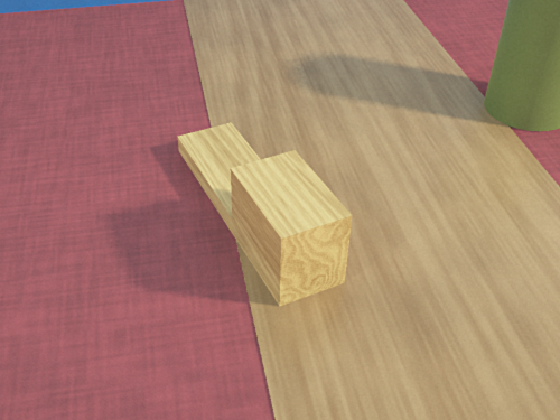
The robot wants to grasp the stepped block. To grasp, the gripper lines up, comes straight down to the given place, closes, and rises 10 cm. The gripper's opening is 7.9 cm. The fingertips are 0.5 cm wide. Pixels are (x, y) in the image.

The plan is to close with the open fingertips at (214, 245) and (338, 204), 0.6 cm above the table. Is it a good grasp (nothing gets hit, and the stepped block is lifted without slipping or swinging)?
Yes.
